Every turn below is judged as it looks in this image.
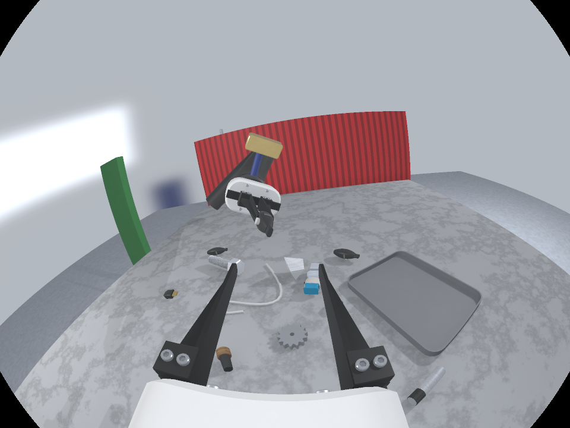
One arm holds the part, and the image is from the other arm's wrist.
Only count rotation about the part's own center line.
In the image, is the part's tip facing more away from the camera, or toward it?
Toward
